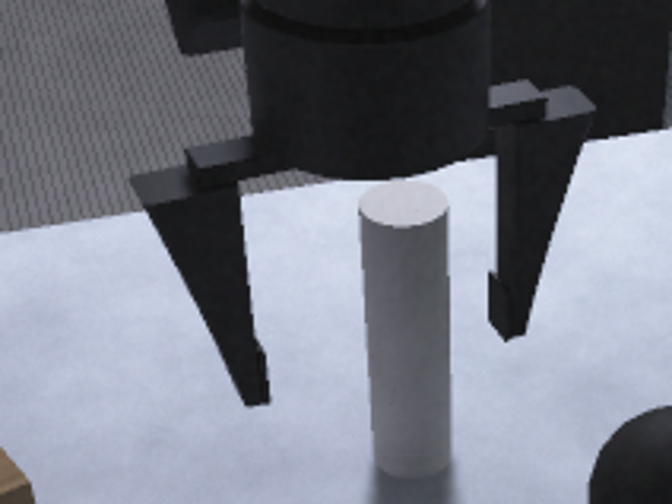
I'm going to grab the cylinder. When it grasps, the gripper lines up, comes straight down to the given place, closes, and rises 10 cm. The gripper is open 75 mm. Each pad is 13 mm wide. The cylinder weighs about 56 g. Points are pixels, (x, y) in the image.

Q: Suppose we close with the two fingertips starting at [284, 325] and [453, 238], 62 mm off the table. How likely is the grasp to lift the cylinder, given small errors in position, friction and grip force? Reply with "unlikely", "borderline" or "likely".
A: unlikely
